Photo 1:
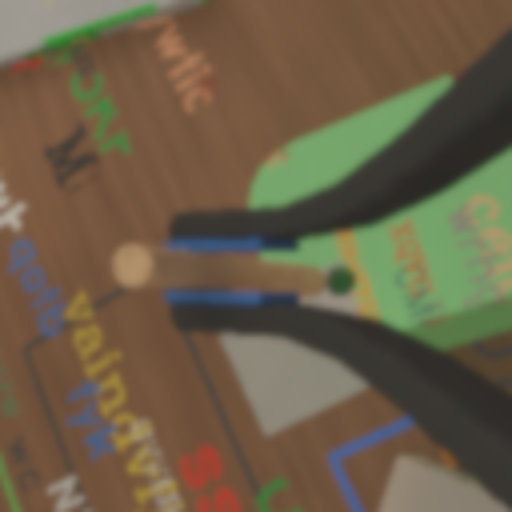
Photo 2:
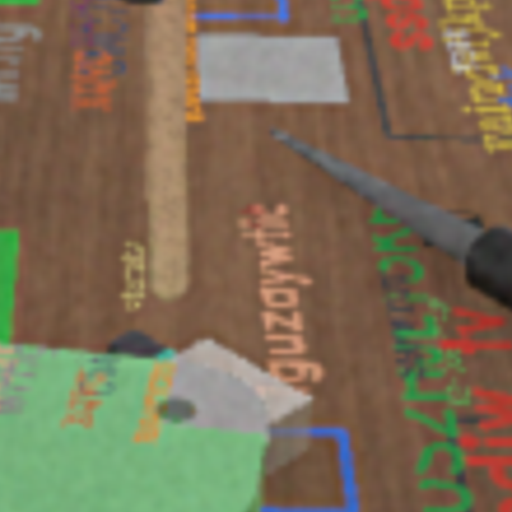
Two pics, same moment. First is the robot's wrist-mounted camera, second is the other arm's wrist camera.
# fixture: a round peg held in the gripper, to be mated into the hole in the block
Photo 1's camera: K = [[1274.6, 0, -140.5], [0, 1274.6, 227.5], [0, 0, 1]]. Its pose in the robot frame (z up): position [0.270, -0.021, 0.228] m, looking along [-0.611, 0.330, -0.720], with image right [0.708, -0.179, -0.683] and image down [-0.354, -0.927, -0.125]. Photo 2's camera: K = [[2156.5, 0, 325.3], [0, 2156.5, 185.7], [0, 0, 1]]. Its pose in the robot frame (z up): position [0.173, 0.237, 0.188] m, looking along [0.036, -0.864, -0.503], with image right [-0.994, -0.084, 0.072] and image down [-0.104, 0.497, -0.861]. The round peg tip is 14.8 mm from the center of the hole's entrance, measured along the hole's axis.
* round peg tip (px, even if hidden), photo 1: [314, 282]
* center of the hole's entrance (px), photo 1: [340, 280]
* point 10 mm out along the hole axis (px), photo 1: [313, 274]
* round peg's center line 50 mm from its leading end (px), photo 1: [169, 268]
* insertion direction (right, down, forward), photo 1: [0.68, 0.12, 0.72]
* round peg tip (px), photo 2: [169, 297]
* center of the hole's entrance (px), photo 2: [176, 410]
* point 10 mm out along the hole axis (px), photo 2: [179, 342]
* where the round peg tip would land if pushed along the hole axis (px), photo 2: [164, 397]
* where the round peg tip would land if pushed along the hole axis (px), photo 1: [355, 291]

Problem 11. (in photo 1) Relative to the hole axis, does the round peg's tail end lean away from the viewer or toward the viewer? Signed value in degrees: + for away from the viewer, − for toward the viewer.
-6

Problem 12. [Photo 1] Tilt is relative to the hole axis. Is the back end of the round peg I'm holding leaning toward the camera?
Yes.

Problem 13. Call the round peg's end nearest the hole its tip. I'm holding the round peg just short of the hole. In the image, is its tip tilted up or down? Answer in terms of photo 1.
Up

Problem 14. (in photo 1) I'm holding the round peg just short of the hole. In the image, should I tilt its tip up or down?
Down

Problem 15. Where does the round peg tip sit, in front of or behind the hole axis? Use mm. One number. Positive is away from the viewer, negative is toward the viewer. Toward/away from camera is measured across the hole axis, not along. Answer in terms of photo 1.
-3

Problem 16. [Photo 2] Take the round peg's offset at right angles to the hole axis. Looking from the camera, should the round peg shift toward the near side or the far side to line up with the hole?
Near side

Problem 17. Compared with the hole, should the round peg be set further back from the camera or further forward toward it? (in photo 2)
Further forward

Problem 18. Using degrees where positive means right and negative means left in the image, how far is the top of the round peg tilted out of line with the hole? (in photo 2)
-3°

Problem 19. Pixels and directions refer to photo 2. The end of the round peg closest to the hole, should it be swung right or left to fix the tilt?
It should be swung left.
